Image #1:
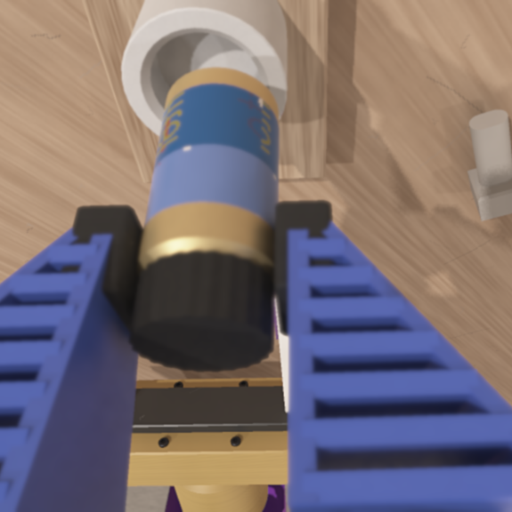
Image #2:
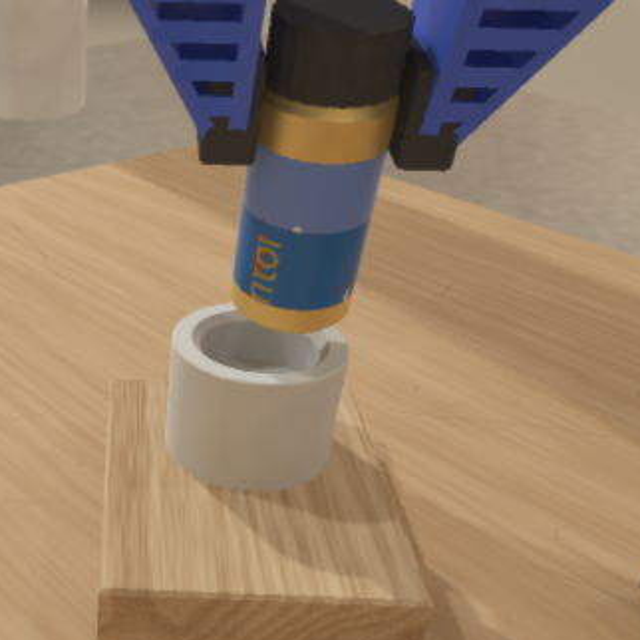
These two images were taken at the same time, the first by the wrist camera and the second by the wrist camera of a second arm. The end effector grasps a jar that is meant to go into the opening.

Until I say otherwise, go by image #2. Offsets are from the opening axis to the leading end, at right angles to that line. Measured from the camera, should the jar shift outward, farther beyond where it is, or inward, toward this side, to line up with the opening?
Inward

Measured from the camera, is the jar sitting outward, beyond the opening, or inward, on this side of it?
Outward

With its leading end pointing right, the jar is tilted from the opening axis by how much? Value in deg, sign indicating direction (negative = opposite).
-1

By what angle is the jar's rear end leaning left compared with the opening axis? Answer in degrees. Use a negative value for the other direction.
-1

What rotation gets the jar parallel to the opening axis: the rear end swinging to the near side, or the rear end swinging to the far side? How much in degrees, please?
far side, 8°

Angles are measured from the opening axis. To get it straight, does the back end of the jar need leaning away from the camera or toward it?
Away from the camera

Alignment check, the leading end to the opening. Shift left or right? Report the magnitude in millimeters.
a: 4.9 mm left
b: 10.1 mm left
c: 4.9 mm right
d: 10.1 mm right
a

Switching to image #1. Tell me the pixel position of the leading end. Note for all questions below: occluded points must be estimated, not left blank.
(223, 107)

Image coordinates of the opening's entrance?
(205, 90)

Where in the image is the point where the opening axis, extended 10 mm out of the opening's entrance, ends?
(201, 113)

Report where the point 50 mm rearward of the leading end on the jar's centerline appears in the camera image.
(207, 297)

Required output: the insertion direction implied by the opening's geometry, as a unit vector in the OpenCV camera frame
[-0.03, -0.76, 0.65]

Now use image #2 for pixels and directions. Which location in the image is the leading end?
(287, 305)

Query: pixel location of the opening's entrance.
(260, 339)

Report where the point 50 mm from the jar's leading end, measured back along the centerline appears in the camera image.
(331, 68)

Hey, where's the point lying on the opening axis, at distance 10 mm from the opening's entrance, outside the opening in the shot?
(265, 298)

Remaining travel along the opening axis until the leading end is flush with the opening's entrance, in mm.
8.4 mm

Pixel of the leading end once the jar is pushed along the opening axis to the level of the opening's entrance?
(282, 339)

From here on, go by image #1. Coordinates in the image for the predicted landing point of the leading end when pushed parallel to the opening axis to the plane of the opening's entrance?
(226, 88)
